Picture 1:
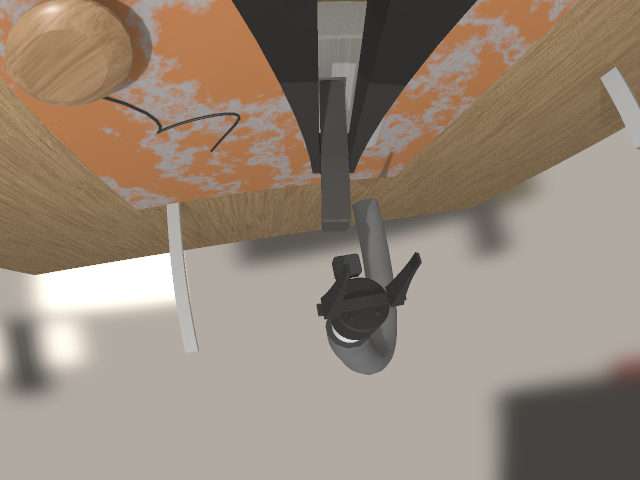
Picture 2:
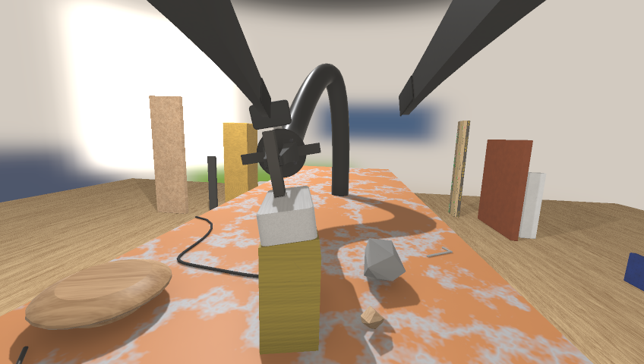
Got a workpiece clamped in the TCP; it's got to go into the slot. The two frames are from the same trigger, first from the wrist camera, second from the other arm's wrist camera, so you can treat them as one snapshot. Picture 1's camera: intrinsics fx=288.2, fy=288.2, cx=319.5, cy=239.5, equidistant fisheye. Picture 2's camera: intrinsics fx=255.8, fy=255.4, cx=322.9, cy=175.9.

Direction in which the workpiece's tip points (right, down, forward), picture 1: [-0.01, -0.98, 0.17]
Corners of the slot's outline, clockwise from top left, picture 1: (317, 78), (346, 76), (344, 104), (318, 105)
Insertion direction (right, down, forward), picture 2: [0.10, 0.98, 0.17]
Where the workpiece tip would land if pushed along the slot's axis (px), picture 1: (330, 91)
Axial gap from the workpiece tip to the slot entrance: 0 mm
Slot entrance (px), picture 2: (280, 195)
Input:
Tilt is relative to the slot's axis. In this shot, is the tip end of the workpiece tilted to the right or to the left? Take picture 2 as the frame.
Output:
It's tilted to the right.
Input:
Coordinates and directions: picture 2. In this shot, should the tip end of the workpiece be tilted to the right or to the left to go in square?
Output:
It should be tilted to the left.
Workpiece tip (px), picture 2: (280, 194)
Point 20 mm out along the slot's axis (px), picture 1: (335, 125)
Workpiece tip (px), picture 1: (330, 91)
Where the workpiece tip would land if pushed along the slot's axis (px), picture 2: (280, 195)
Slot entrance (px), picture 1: (331, 91)
